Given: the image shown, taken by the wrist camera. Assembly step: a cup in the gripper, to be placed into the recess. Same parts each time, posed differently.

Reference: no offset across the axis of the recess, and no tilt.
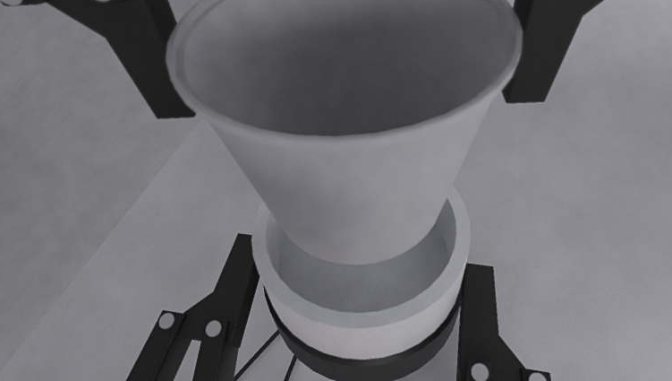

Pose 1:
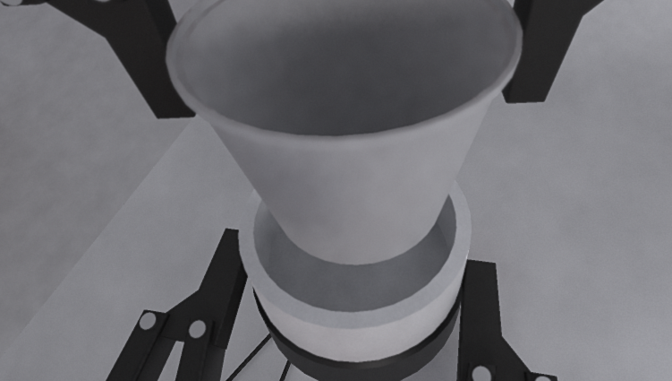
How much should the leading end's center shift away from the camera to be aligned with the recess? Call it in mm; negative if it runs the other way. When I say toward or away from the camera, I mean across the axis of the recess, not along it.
-3.3
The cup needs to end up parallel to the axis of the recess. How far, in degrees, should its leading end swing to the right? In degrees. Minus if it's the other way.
0
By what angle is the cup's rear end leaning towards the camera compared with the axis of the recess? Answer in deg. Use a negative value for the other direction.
0
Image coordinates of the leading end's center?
(358, 191)
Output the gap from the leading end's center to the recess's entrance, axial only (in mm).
7.0

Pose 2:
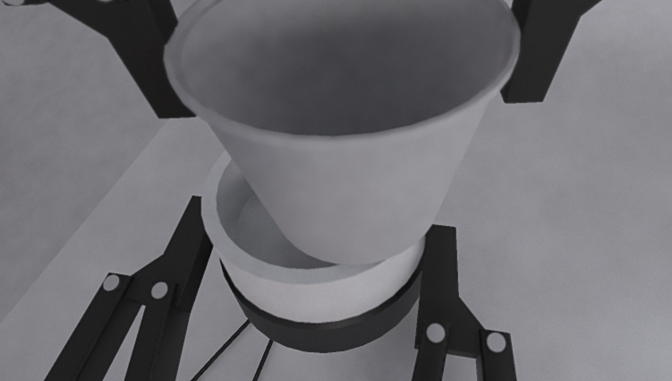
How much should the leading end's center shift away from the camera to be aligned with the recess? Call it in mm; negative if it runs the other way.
6.9
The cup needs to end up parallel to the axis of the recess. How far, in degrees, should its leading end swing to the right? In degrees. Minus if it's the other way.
0
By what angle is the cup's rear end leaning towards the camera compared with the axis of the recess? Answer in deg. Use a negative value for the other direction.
0
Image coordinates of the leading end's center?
(355, 191)
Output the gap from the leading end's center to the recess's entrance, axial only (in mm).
0.9

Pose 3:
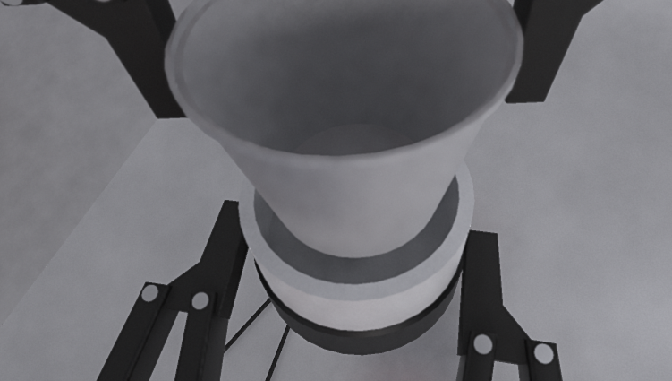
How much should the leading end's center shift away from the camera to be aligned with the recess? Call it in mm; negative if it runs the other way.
-1.4
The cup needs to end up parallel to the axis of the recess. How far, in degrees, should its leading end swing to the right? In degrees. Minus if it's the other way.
0
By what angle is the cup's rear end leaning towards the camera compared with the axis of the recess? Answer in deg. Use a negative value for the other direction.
0
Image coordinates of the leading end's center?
(356, 183)
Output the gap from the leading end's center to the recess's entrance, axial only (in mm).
0.2

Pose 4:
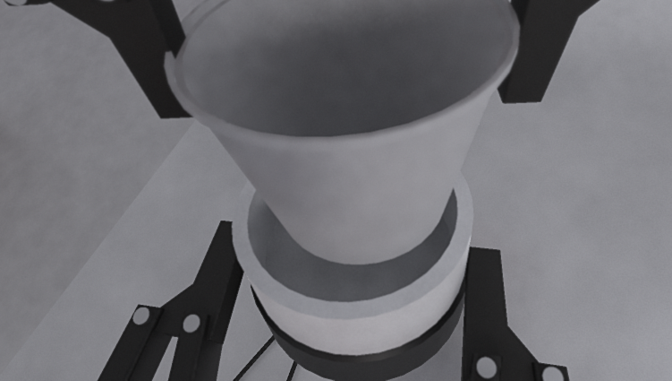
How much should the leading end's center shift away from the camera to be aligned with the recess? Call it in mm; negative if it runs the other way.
-3.4
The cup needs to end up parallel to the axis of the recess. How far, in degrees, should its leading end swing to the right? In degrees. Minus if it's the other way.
0
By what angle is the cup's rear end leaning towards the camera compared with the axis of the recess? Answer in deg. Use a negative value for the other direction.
0
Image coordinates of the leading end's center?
(362, 191)
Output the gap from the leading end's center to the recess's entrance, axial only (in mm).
0.8

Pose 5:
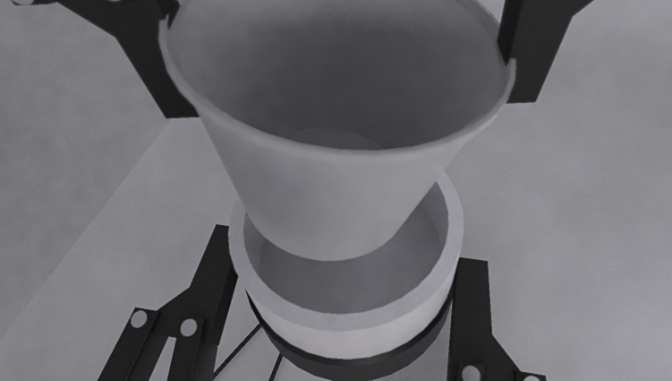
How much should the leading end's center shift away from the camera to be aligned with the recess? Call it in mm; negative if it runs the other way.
-6.6
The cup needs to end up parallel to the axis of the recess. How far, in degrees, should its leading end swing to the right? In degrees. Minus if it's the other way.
10
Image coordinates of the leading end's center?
(328, 186)
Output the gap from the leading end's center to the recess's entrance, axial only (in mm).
5.6

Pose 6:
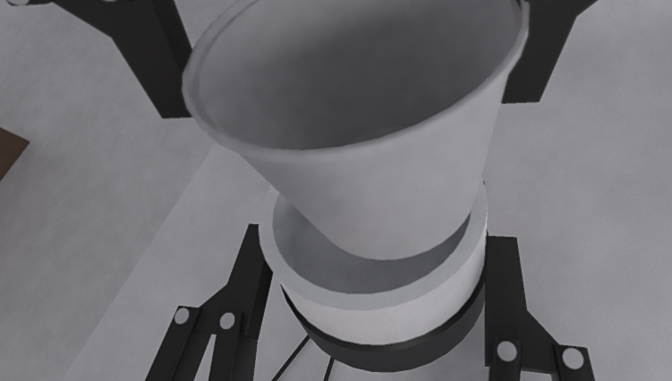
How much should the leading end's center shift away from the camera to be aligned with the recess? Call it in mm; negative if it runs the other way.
-0.1
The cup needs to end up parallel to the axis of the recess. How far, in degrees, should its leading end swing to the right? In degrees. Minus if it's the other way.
-3
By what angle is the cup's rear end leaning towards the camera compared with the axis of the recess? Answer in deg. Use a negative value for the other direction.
2
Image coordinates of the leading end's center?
(391, 185)
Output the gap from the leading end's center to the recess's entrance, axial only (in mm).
4.5
